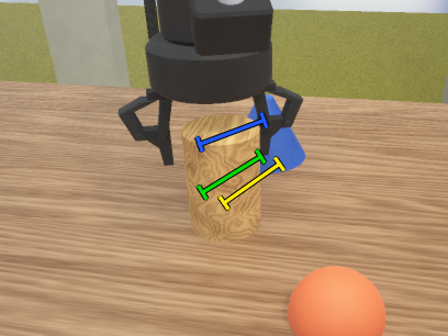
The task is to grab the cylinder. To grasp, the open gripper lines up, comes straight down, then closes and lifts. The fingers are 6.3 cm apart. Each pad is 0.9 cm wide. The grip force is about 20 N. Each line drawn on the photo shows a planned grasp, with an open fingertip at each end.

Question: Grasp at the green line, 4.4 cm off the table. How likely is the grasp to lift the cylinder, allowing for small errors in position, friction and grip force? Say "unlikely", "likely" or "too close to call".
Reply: likely
